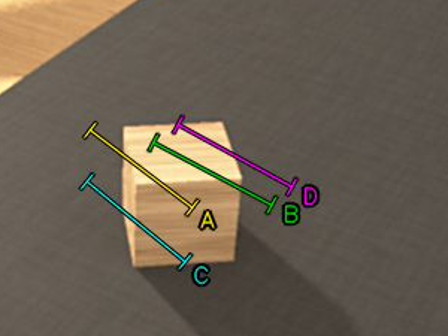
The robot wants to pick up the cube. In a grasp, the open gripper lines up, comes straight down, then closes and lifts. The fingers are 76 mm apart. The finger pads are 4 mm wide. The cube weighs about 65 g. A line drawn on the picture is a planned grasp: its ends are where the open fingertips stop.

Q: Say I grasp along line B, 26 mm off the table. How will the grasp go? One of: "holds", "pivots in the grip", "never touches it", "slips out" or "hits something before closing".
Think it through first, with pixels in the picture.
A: Open fingertips: [153, 142] and [271, 205]
Way in: clear.
The fingers overlap it by 22 mm from their tips.
They meet a corner or a slope.
That's too steep for friction to hold.
Answer: slips out
